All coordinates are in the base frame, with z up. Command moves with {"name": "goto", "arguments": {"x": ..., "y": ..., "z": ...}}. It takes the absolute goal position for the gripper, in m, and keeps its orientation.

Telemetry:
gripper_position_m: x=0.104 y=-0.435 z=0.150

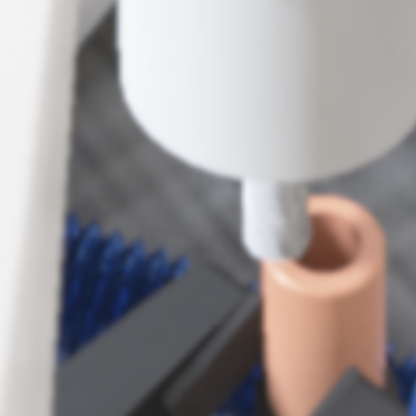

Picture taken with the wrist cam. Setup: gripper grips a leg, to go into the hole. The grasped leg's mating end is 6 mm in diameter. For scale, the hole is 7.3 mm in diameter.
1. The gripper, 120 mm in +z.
{"name": "goto", "arguments": {"x": 0.104, "y": -0.435, "z": 0.270}}
